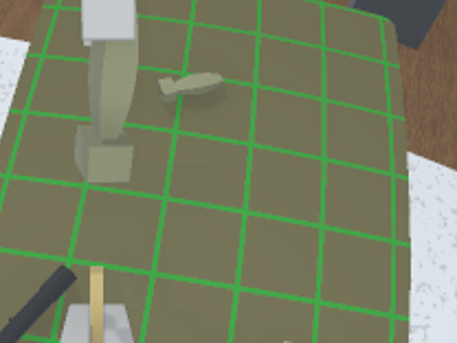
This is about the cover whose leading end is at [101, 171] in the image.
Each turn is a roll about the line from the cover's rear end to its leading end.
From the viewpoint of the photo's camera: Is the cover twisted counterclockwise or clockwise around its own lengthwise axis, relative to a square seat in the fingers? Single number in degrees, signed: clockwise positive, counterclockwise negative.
-16.2
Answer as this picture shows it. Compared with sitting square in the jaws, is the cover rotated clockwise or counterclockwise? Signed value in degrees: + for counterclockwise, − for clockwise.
+16.2
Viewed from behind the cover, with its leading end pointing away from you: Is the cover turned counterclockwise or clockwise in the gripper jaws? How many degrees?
Counterclockwise, 16.2 deg
